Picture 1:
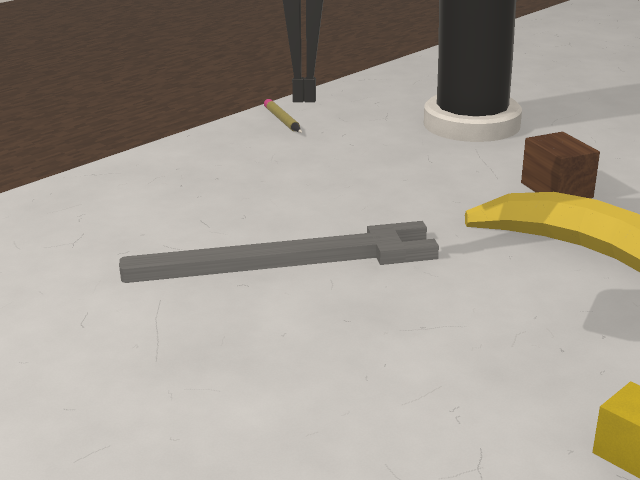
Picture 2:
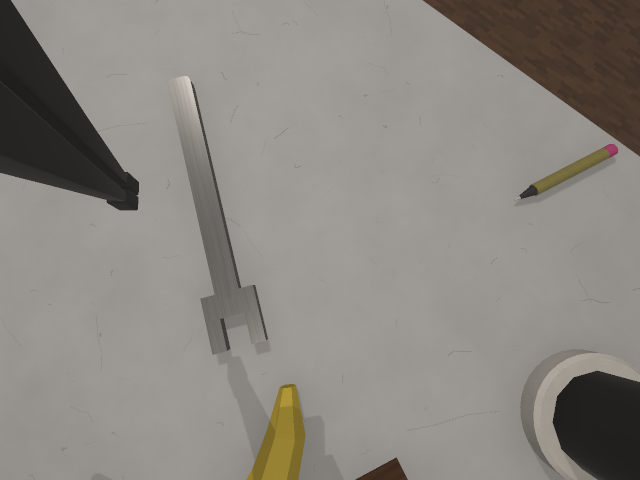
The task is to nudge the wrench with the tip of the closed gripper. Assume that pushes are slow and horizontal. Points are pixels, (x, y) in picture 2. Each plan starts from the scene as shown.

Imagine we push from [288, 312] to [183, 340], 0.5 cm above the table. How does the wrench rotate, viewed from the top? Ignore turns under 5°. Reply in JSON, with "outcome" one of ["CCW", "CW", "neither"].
{"outcome": "CW"}

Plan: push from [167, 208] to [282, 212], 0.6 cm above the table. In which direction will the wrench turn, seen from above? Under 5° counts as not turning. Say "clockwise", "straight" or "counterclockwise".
clockwise

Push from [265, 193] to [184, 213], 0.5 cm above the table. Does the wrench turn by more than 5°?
Yes

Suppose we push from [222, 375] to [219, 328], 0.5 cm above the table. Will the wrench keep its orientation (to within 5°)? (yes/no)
yes

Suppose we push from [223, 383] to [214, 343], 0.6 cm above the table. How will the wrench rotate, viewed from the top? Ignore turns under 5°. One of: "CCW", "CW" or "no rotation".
no rotation

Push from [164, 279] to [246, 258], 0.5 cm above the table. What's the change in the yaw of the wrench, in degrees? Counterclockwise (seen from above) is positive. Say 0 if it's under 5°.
17

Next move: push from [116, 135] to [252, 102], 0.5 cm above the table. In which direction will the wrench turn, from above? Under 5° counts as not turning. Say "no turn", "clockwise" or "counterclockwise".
clockwise

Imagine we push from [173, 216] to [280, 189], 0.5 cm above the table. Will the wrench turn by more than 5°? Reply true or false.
true

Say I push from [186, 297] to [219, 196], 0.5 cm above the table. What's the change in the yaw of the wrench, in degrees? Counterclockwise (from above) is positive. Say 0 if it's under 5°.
0

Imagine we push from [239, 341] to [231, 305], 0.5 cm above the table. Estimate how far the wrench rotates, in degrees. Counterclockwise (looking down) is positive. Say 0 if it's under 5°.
0
